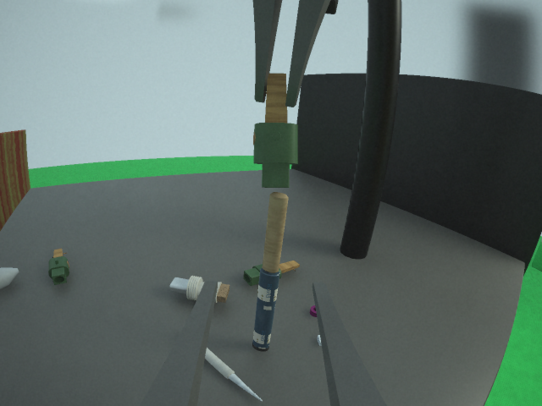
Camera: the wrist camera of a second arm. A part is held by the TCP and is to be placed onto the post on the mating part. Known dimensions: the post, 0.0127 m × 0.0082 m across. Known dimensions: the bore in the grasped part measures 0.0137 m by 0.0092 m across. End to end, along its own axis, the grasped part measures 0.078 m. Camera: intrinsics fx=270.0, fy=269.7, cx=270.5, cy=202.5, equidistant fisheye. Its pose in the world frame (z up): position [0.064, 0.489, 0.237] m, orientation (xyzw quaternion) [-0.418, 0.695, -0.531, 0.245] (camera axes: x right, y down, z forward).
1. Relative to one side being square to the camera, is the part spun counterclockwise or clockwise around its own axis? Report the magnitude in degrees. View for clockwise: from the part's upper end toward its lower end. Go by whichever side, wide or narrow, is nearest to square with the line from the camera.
Counterclockwise, 1.5 deg

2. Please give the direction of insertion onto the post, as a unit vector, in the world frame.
[0.00, 0.00, -1.00]

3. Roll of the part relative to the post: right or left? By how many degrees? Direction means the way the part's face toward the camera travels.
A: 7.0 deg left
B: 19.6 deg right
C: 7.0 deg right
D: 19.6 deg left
B

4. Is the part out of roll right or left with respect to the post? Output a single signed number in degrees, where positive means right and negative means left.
19.6

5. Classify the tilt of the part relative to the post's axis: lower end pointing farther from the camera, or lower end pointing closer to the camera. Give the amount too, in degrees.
Closer, 13.4 deg

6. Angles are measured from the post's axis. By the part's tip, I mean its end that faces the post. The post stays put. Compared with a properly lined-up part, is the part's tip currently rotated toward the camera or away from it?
The tip is rotated 13.4° toward the camera.

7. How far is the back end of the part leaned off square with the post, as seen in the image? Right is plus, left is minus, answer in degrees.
-5.6°

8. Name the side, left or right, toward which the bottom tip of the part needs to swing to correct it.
left

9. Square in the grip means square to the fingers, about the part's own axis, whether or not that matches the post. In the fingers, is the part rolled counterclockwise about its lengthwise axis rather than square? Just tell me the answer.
Yes

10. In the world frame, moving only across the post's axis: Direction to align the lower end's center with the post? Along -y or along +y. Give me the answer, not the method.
-y

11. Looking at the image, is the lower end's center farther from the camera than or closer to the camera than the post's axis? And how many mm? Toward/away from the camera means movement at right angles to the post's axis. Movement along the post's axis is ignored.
Can't tell exactly from this view: somewhere between 3.0 mm closer and 7.0 mm farther. I'd look again from closer, or from another side.

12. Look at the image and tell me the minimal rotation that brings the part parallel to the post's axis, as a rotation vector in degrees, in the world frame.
[-3, -14, 0]

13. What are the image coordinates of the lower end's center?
(275, 187)

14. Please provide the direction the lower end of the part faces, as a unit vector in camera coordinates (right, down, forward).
[-0.02, 1.00, 0.09]

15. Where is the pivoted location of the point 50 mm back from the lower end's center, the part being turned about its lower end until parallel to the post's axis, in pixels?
(283, 110)

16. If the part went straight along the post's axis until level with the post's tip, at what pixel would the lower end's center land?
(274, 192)
